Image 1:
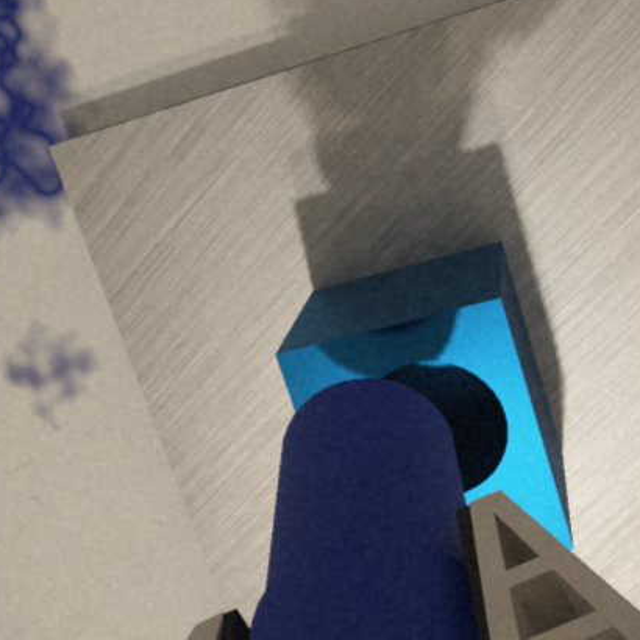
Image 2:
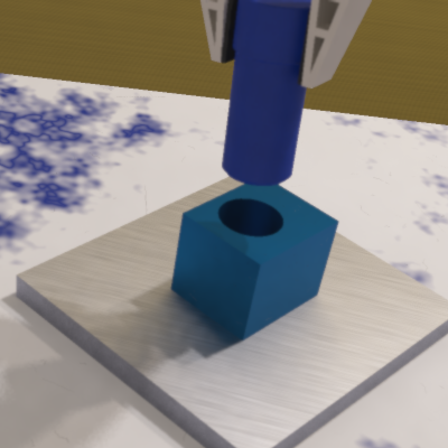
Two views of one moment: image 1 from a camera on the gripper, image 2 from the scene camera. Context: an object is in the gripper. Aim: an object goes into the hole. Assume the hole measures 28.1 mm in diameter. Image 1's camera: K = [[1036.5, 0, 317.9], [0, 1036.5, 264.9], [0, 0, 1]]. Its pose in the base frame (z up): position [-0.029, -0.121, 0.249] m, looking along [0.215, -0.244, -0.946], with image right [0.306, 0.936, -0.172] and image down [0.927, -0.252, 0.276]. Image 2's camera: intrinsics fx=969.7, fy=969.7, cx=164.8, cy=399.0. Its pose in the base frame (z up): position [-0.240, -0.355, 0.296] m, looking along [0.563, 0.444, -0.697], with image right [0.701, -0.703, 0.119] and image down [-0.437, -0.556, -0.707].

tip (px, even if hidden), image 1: (367, 451)
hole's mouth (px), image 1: (432, 430)
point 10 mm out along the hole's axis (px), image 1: (429, 454)
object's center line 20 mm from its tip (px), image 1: (370, 518)
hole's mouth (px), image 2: (250, 217)
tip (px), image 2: (256, 173)
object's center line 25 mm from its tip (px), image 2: (265, 111)
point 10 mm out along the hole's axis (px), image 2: (255, 196)
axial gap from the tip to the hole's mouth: 28.0 mm
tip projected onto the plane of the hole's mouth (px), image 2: (243, 232)
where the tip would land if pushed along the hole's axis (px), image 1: (386, 384)
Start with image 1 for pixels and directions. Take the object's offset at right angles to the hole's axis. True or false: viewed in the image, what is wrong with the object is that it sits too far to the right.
False
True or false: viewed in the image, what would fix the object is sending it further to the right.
True
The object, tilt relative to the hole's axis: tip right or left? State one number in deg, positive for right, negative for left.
-9
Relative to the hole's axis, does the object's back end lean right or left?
right
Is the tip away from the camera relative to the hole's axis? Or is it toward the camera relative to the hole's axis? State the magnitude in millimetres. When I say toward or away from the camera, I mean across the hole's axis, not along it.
7.1 mm toward
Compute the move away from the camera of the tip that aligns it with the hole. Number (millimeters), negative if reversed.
7.1
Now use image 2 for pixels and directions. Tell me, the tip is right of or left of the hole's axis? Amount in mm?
1.6 mm left
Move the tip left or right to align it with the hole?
right
